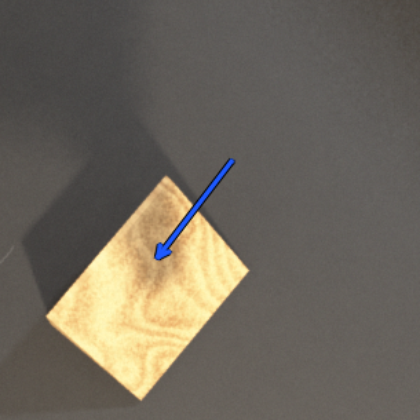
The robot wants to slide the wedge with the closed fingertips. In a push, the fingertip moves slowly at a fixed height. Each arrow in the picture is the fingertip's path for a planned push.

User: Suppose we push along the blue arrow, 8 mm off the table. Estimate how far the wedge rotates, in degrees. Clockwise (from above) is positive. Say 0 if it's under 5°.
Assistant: 0
